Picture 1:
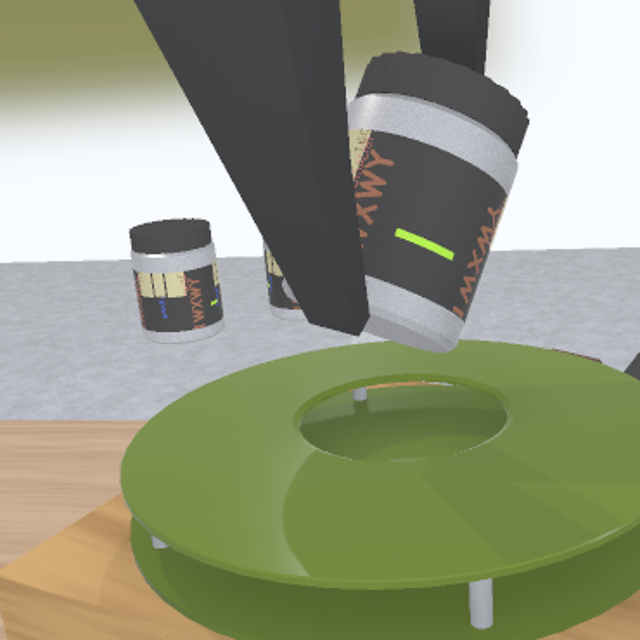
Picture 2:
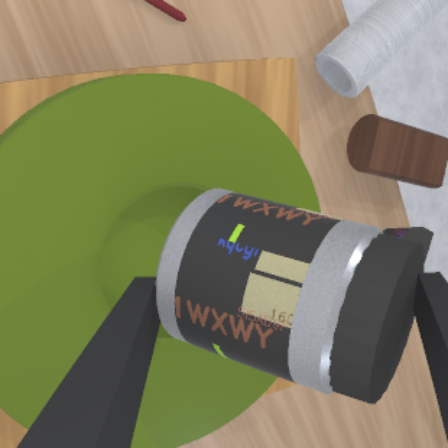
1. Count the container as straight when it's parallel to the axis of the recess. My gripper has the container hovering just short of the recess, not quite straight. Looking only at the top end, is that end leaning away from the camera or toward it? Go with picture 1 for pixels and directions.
Away from the camera.
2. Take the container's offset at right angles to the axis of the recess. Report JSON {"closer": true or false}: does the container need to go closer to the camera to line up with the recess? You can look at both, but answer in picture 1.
{"closer": true}
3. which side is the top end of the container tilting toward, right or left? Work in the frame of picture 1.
right
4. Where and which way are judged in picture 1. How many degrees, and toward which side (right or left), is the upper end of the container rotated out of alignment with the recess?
23.2° to the right
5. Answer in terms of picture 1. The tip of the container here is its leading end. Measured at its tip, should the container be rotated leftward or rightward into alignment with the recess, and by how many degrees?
Rightward, 23.2°
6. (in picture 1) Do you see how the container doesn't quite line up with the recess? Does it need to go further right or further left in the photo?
It needs to go further right.
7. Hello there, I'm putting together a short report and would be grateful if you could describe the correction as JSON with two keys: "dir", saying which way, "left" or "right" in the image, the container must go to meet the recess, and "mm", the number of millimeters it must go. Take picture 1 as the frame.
{"dir": "right", "mm": 8.8}
